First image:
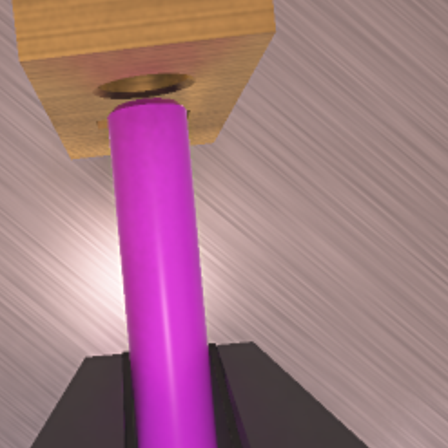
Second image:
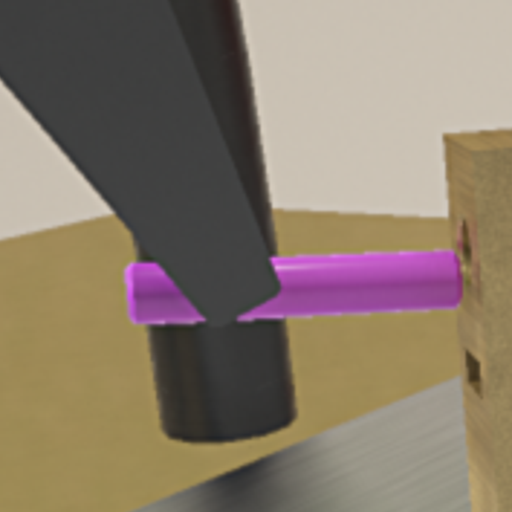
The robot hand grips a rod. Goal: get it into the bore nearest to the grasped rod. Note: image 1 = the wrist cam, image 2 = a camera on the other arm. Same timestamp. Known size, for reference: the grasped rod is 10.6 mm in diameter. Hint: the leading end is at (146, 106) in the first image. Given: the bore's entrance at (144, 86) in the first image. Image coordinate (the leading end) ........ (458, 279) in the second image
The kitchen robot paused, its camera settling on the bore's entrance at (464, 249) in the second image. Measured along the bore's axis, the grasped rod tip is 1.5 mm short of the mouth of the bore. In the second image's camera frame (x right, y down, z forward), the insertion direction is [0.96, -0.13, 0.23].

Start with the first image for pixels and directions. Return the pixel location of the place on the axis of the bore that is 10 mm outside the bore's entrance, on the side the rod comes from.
(153, 165)
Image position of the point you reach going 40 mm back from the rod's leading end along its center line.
(173, 403)
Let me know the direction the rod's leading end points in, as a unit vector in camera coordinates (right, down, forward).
[-0.09, -1.00, -0.01]
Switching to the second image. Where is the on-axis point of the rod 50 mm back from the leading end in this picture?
(178, 292)
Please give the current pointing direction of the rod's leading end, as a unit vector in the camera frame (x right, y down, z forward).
[0.97, -0.08, 0.23]
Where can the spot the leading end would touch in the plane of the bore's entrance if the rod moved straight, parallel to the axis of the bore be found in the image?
(466, 278)
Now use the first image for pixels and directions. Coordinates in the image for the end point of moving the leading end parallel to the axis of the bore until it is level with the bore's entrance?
(144, 95)
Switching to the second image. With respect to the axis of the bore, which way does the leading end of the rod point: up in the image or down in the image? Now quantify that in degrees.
down, 3 deg
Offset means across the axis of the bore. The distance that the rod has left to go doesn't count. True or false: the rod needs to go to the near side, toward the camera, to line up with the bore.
True
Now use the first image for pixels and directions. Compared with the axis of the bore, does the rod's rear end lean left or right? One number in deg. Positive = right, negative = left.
-1
